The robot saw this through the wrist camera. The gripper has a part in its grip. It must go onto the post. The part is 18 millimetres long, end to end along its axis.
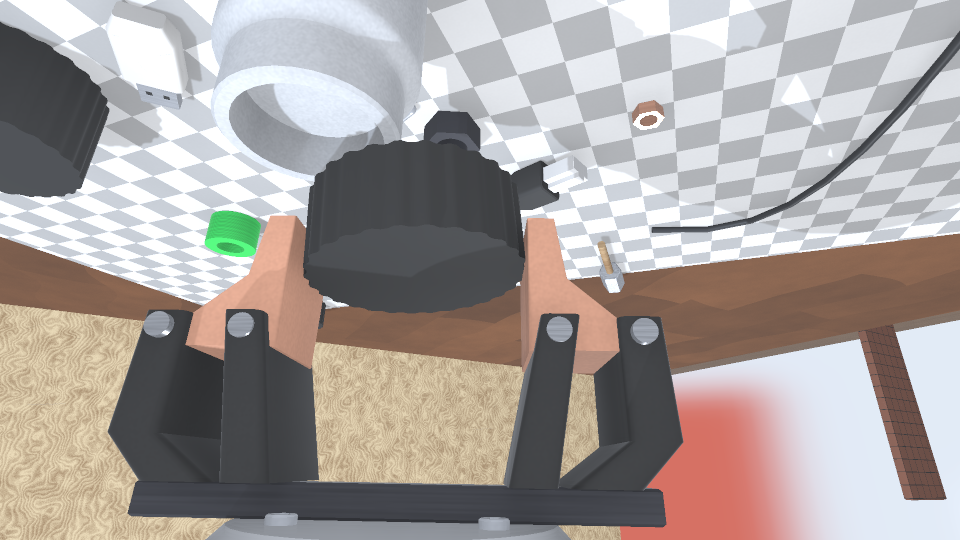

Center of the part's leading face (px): [416, 205]
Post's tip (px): [309, 136]
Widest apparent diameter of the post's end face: 188 px
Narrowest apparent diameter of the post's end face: 101 px
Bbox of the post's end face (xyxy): [214, 72, 396, 183]
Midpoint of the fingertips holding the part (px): [418, 240]
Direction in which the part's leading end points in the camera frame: [-0.07, -0.91, 0.40]
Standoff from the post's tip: 1.10 cm
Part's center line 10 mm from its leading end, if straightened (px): [413, 245]
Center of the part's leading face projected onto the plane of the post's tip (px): [419, 165]

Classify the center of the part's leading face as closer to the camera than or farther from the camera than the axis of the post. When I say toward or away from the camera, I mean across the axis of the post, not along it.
Farther

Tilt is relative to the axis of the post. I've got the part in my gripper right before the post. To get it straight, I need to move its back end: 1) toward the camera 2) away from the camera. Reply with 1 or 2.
2

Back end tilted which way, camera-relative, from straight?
Toward the camera.

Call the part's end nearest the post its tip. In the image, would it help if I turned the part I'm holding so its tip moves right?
Yes

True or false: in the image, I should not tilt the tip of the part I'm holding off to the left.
True
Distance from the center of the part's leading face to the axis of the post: 2.52 cm
